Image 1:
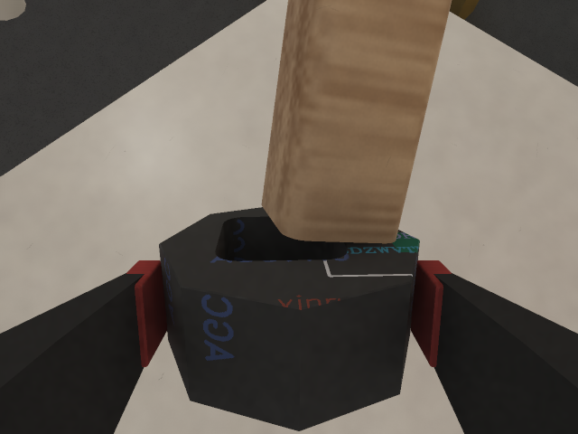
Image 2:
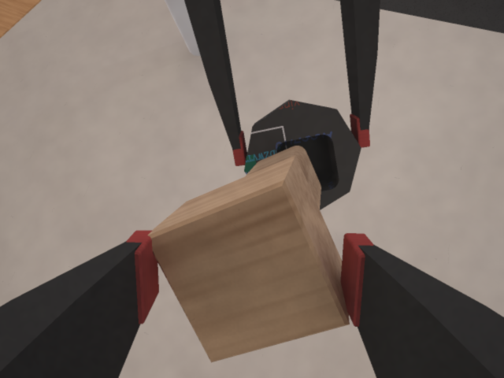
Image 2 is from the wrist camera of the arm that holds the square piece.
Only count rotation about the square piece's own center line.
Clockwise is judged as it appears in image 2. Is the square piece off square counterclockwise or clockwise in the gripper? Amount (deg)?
counterclockwise, 26°
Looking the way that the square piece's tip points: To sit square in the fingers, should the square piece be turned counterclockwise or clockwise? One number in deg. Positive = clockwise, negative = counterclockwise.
26
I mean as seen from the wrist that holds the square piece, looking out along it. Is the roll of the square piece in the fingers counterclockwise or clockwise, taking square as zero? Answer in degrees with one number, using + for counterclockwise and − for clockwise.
26
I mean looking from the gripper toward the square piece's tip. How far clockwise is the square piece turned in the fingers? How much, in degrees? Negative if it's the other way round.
-26
